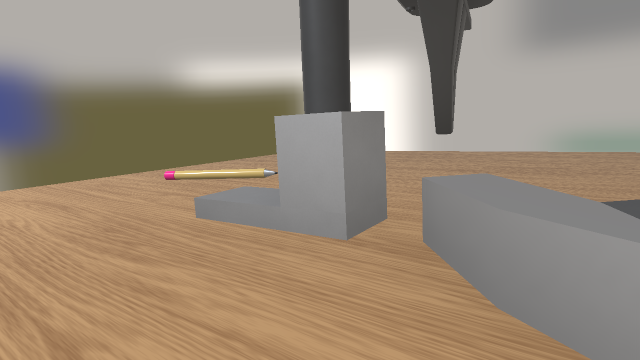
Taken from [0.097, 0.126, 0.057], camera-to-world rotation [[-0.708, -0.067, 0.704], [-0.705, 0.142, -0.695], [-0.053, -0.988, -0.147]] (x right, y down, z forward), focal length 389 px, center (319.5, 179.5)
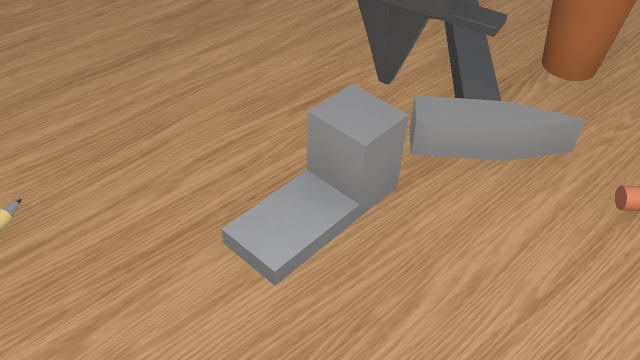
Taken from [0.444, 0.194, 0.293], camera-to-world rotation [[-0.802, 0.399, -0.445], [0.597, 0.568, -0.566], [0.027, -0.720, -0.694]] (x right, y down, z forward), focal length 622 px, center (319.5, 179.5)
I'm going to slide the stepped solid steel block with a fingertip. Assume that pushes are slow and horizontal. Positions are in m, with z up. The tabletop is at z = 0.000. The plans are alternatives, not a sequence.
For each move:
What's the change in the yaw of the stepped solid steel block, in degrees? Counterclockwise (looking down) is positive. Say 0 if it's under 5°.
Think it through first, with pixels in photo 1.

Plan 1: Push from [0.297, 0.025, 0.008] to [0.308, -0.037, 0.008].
Center of mass: [311, 180]
Path: [198, 217] to [273, 197]
Looking along the push, its line passes 0.048 m left of the center of mass.
Pushing on the left turns it clockwise.
Answer: -37

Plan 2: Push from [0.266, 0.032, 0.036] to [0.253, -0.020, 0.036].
Center of mass: [311, 180]
Path: [211, 171] to [308, 160]
Looking along the push, its line passes 0.006 m right of the center of mass.
Pushing on the right turns it counterclockwise.
Answer: 11

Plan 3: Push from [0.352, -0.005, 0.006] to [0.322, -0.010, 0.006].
Center of mass: [311, 180]
Path: [200, 200] to [229, 204]
Looking along the push, its line passes 0.004 m right of the center of mass.
That leaves almost no lever to turn it.
Answer: 0

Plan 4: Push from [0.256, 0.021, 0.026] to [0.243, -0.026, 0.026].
Center of mass: [311, 180]
Path: [244, 191] to [329, 179]
Looking along the push, its line passes 0.014 m right of the center of mass.
Pushing on the right turns it counterclockwise.
Answer: 27

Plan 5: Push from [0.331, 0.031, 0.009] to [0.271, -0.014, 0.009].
Center of mass: [311, 180]
Path: [163, 210] to [282, 207]
Looking along the push, its line passes 0.001 m right of the center of mass.
The fingertip meets that side 63° from head-on, so it slides along it, and the force ends up left of the center of mass.
That turns it clockwise.
Answer: -20

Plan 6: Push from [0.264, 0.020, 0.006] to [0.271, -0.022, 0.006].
Center of mass: [311, 180]
Path: [240, 226] to [292, 209]
Looking along the push, its line passes 0.014 m left of the center of mass.
Pushing on the left turns it clockwise.
Answer: -25

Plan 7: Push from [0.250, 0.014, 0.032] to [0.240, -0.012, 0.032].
Center of mass: [311, 180]
Path: [261, 178] to [313, 172]
Looking along the push, its line passes 0.021 m right of the center of mass.
Pushing on the right turns it counterclockwise.
Answer: 18
